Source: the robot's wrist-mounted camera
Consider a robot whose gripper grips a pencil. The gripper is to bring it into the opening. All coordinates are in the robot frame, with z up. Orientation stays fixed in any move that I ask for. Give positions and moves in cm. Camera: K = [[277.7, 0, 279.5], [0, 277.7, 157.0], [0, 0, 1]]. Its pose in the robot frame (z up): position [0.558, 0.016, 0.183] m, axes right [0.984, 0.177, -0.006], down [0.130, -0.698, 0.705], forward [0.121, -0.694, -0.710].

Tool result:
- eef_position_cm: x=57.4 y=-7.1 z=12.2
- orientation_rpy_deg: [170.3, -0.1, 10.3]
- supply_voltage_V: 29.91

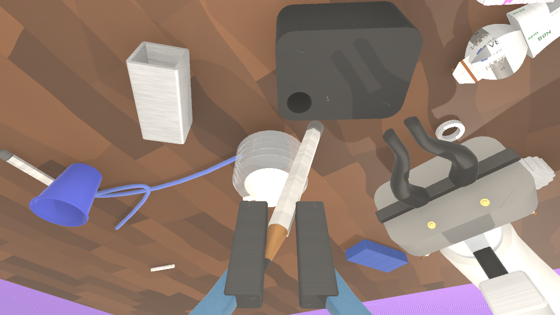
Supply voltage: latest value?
29.91 V
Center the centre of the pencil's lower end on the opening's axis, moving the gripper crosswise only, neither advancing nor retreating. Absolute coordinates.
x=56.6 y=-7.4 z=12.2
